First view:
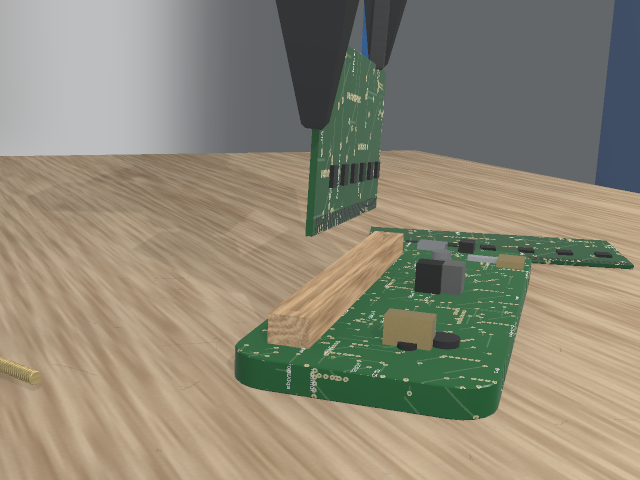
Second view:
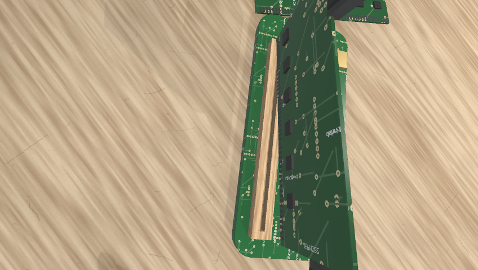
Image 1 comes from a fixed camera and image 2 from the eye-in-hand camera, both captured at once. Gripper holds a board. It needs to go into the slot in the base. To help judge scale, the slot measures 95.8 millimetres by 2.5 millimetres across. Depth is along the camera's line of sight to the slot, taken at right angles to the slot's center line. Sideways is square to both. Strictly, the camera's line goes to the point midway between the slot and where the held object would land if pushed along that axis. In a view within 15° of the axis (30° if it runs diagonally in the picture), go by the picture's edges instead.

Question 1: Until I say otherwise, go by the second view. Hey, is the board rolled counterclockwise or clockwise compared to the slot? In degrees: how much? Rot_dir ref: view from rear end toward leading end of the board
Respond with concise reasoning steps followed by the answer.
Across its leading end, its midline runs from [277, 44] to [282, 238]
Matched to the slot, that would run from [284, 45] to [273, 238]
So it's rolled about 4° counterclockwise
Final answer: counterclockwise, 4°
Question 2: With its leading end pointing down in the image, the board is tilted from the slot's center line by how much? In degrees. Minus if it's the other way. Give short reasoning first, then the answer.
Leading end at [279, 130]
30 mm back along its center line: [313, 105]
If it were straight, that would be at [313, 113]
The difference has a component of 6.7 px up in the image
At about 3.03 px/mm, that's 6.7 / 3.03 = 2.2 mm
Its rear end leans asin(2.2 / 30) = 4° that way, so its leading end points down in the image
Final answer: 4
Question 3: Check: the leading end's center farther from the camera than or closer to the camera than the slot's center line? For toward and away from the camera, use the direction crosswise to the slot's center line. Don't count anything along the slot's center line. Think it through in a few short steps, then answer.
The second view: leading end at [279, 130], slot at [271, 131]
The first view: leading end at [347, 219], slot at [349, 265]
Let g be the gap along the axis, d the offset away from the second view's camera, and s the offset downward in the second view
s ≈ 1.3 mm
In the second view it looks 3.4 mm out along the axis: 0.38 g + 0.93 d - 0.01 s = 3.4
In the first view it looks 12.3 mm out along the axis: 0.97 g + 0.08 d - 0.22 s = 12.3
Solving: g = 13.1 mm, d = -1.7 mm
Final answer: closer
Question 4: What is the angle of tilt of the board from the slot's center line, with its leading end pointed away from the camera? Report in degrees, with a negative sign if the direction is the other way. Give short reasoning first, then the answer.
If it were straight, the board would be seen about 24° from end-on
It's seen about 27° from end-on
Its rear end leans 27 - 24 = 3° farther from the camera, so its leading end points closer to the camera
Final answer: -3
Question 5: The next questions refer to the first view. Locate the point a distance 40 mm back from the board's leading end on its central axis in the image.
[358, 69]
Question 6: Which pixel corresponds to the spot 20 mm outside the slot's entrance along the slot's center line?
[353, 193]
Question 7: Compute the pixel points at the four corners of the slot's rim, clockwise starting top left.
[291, 308], [382, 234], [389, 235], [301, 309]
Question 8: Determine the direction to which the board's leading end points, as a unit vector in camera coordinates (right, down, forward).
[-0.07, 0.99, 0.12]
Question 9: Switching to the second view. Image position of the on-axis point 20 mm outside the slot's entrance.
[287, 123]
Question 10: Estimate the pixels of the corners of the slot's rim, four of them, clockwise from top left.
[277, 48], [281, 49], [264, 228], [259, 227]
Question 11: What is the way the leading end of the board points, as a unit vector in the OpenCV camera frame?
[-0.22, 0.25, 0.94]
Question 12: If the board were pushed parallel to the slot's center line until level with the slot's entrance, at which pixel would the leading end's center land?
[270, 135]
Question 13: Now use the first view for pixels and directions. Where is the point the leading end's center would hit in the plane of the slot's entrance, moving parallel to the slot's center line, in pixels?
[345, 266]
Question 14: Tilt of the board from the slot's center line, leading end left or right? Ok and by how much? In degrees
left, 1°
